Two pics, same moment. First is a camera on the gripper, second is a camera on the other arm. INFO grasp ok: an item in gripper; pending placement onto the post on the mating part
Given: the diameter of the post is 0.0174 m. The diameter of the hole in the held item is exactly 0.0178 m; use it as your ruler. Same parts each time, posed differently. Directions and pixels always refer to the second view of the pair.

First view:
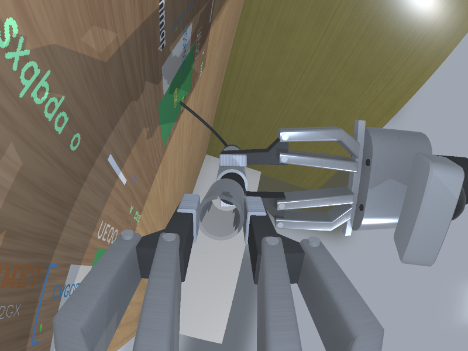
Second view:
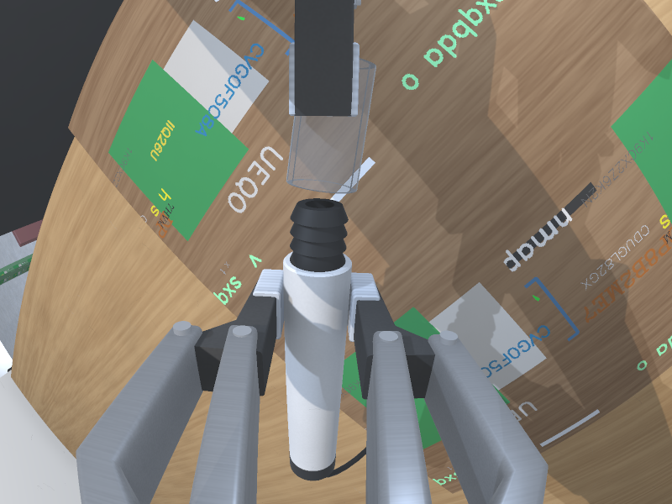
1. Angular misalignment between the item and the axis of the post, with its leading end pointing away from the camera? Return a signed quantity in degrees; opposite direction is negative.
-3
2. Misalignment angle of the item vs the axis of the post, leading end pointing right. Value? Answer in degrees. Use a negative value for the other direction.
-5
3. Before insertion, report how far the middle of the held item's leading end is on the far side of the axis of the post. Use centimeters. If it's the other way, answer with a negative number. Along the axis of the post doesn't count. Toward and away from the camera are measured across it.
0.33
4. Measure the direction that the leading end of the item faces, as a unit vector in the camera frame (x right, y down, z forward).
[-0.14, 0.93, 0.33]

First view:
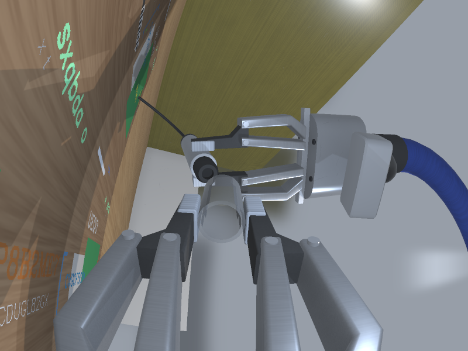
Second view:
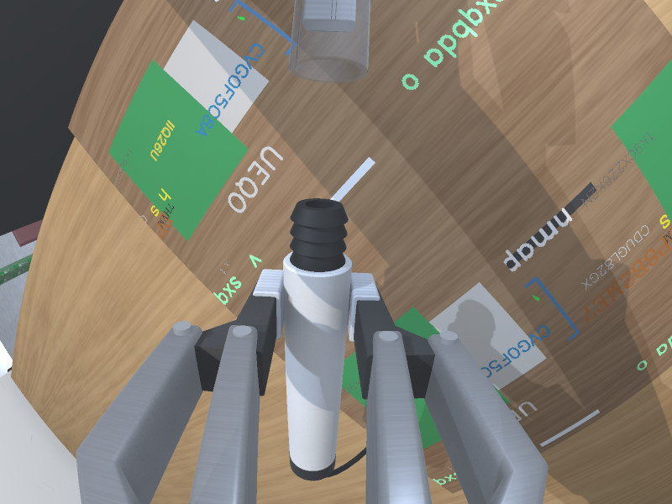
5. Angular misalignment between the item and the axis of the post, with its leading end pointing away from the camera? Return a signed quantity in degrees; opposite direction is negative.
-14
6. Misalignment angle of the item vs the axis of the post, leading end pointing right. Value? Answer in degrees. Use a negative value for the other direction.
-1
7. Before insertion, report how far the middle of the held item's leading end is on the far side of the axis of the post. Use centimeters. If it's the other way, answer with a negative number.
-0.17
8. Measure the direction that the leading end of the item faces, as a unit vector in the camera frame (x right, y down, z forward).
[-0.05, 0.99, 0.15]
